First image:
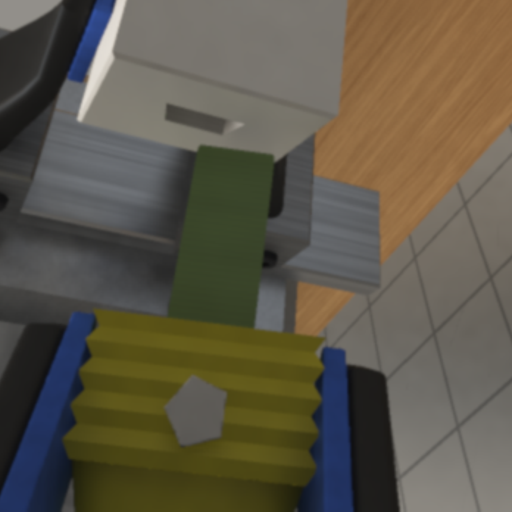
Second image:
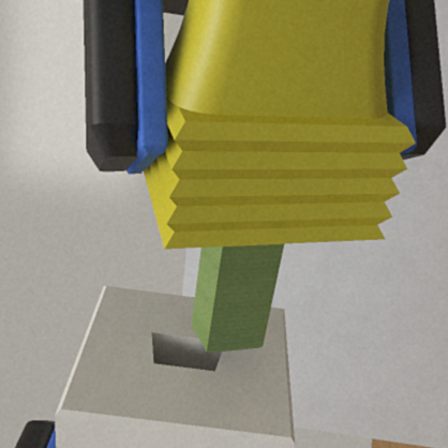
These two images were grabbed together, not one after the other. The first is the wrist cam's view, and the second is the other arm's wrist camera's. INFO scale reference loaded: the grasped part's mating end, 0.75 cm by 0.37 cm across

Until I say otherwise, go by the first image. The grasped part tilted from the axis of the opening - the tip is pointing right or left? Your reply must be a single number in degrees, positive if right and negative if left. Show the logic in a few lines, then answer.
Tip at (235, 156)
20 mm back along its center line: (202, 382)
If it were straight, that would be at (200, 382)
The difference has a component of 1.7 px right
At about 11.88 px/mm, that's 1.7 / 11.88 = 0.1 mm
Its tail end leans asin(0.1 / 20) = 0° that way
=> 0
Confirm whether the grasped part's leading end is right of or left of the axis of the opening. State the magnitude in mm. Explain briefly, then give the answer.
Tip at (235, 156), opening at (200, 120)
Gap along the axis ≈ 2.6 mm
Pushed straight in, it lands at (239, 131)
Its miss has a component of 41.0 px right
Scale that way ≈ 9.95 px/mm
Offset = 41.0 / 9.95 = 4.1 mm
=> Right, 4.1 mm
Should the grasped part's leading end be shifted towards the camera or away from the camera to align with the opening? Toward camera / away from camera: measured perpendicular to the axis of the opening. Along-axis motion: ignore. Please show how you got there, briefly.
The first image: tip at (235, 156), opening at (200, 120)
The second image: tip at (229, 337), opening at (186, 351)
Let g be the gap along the axis, d the offset away from the first image's camera, and s the offset to the right in the first image
s ≈ 4.1 mm
In the first image it looks 2.8 mm out along the axis: 0.93 g + 0.37 d - 0.01 s = 2.8
In the second image it looks 1.9 mm out along the axis: 0.69 g - 0.7 d + 0.18 s = 1.9
Solving: g = 2.7 mm, d = 1.0 mm
=> Towards
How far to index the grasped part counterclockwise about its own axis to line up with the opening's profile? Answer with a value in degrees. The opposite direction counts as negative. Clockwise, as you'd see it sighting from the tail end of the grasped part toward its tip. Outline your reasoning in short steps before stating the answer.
Across its tip, its midline runs from (199, 151) to (272, 161)
Matched to the opening, that would run from (200, 147) to (270, 164)
So it's rolled about 17° counterclockwise
=> -17
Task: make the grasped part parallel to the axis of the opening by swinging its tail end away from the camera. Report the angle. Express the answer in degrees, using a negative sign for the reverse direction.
1
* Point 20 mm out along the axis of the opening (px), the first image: (158, 340)
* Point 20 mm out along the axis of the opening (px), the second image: (207, 187)
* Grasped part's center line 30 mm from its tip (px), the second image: (280, 49)
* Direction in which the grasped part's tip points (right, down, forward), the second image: [-0.13, 0.89, 0.44]
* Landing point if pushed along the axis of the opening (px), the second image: (226, 356)
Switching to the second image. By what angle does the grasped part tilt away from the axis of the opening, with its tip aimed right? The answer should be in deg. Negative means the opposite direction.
0
